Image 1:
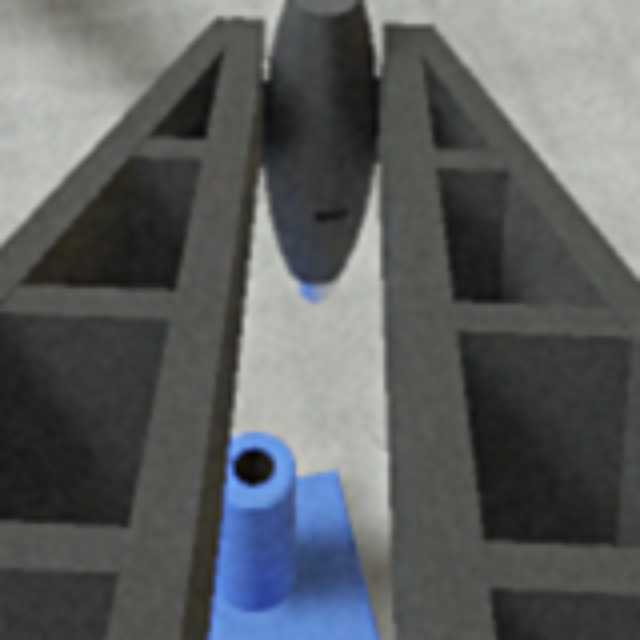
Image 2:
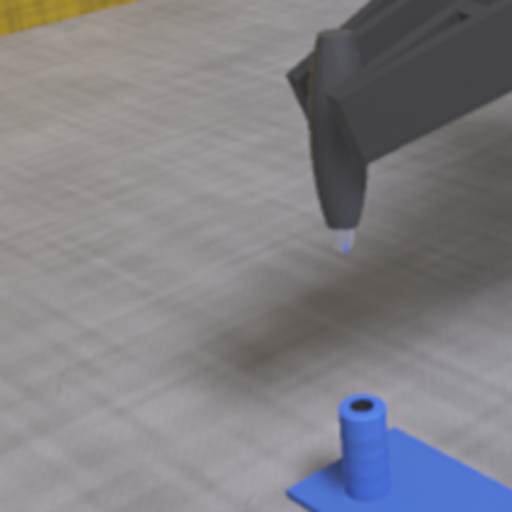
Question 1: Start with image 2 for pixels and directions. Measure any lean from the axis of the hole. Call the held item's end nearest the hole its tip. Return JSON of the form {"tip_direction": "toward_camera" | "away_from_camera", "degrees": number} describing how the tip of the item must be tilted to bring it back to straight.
{"tip_direction": "away_from_camera", "degrees": 2}

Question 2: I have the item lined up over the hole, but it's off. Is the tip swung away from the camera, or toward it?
Toward the camera.

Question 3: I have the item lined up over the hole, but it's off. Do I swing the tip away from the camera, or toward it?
Away from the camera.

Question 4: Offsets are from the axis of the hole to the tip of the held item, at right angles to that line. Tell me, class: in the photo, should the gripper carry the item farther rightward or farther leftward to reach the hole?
It should carry it farther rightward.

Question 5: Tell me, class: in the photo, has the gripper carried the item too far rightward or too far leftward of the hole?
It has carried it too far leftward.

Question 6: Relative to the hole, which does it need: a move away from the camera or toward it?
toward

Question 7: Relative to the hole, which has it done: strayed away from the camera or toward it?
away
